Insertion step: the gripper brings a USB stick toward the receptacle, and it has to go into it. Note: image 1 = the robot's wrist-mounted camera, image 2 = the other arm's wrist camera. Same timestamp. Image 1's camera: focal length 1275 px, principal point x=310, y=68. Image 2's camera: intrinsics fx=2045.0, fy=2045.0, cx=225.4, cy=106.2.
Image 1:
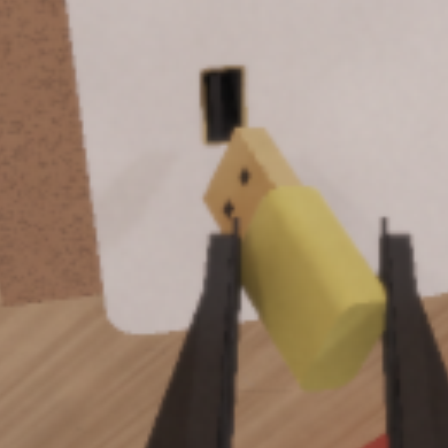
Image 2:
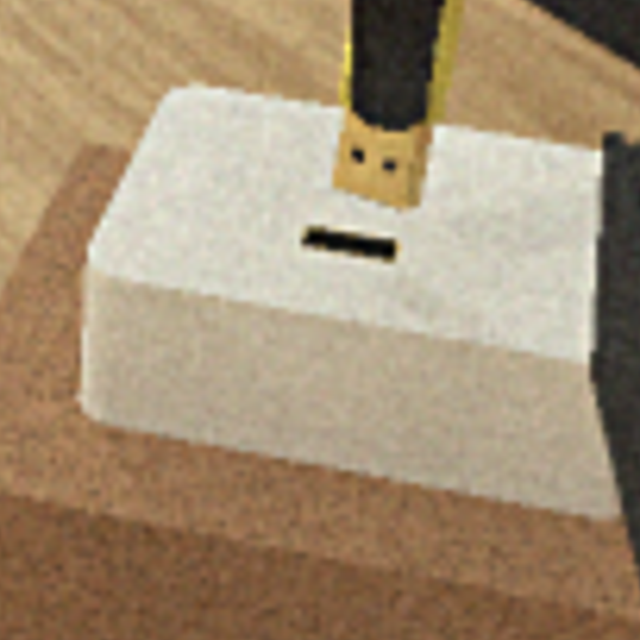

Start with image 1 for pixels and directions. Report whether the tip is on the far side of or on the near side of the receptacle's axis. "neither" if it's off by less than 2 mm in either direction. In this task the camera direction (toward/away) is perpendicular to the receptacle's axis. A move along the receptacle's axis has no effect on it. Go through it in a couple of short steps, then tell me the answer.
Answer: Image 1: tip at x=232, y=163, receptacle at x=224, y=106
Image 2: tip at x=375, y=197, receptacle at x=350, y=244
Let g be the gap along the axis, d the offset away from image 1's camera, and s the offset to the right in image 1
s ≈ -0.3 mm
In image 1 it looks 7.2 mm out along the axis: 0.67 g + 0.74 d = 7.2
In image 2 it looks 2.5 mm across the axis (right is positive): 1.0 d - 0.04 s = 2.5
Solving: g = 8.0 mm, d = 2.5 mm
Answer: far side

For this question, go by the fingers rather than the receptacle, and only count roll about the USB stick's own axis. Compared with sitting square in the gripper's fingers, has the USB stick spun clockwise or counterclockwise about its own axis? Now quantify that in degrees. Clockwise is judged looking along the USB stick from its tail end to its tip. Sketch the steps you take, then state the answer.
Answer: Across its tip, its midline runs from x=215, y=198 to x=250, y=126
Square in the fingers, that would run from x=234, y=195 to x=230, y=129
So it's rolled about 26° clockwise
Answer: 26 degrees clockwise

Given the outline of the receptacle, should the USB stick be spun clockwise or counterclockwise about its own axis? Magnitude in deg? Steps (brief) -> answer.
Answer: Across its tip, its midline runs from x=215, y=198 to x=250, y=126
Matched to the receptacle, that would run from x=233, y=195 to x=232, y=128
So it's rolled about 25° clockwise
Answer: 25 degrees counterclockwise

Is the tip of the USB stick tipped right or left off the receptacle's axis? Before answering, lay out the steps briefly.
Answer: Tip at x=232, y=163
30 mm back along its center line: x=342, y=338
If it were straight, that would be at x=271, y=353
The difference has a component of 72.9 px right
At about 9.13 px/mm, that's 72.9 / 9.13 = 8.0 mm
Its tail end leans asin(8.0 / 30) = 15° that way, so its tip points left
Answer: left

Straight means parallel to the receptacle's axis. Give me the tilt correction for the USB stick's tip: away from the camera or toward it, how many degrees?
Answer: Away from the camera, 3°

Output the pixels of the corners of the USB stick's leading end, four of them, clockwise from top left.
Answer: x=235, y=125, x=265, y=126, x=230, y=199, x=200, y=198

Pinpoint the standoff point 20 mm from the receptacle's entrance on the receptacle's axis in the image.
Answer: x=246, y=217

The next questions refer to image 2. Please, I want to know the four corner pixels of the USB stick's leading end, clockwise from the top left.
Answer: x=329, y=187, x=346, y=183, x=421, y=207, x=404, y=212

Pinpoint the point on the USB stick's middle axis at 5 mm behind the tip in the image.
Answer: x=381, y=162

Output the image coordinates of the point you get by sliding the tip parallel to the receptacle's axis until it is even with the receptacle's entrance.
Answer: x=368, y=247

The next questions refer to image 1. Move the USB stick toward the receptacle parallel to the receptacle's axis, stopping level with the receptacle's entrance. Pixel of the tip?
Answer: x=224, y=120

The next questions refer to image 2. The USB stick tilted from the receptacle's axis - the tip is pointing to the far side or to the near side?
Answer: near side

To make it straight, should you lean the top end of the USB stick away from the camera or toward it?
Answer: toward

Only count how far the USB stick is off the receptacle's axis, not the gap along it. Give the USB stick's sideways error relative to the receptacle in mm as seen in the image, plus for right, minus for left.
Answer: +2.5 mm

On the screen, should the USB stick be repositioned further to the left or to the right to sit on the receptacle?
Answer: It should be repositioned further to the left.
